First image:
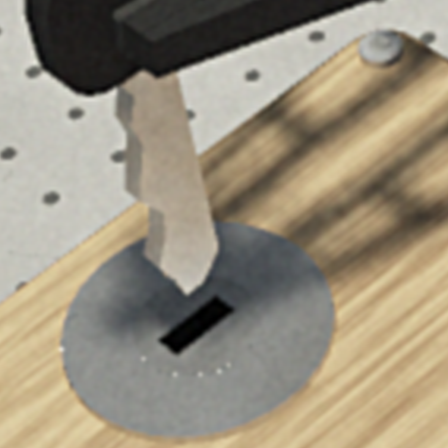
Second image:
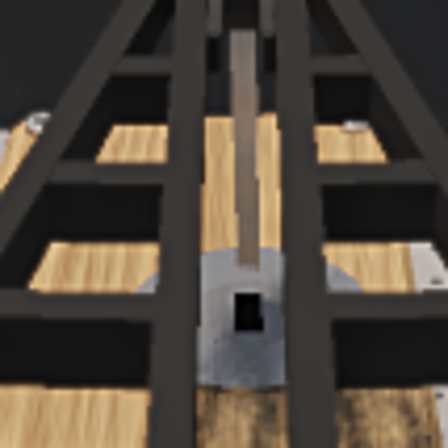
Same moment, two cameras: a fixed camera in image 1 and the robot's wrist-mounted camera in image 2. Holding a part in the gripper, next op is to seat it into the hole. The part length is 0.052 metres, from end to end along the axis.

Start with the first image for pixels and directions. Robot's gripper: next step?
It's lined up and straight, so push it straight in.
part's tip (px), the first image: (186, 281)
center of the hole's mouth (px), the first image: (196, 325)
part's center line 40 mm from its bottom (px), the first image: (121, 15)
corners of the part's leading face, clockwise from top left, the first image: (170, 281), (187, 268), (203, 281), (186, 294)
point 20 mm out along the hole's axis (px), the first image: (165, 202)
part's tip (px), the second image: (249, 267)
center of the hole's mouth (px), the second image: (248, 312)
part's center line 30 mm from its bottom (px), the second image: (243, 46)
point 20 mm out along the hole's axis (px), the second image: (245, 175)
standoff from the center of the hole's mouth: 0.70 cm
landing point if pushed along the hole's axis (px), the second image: (250, 313)
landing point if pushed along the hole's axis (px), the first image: (197, 323)
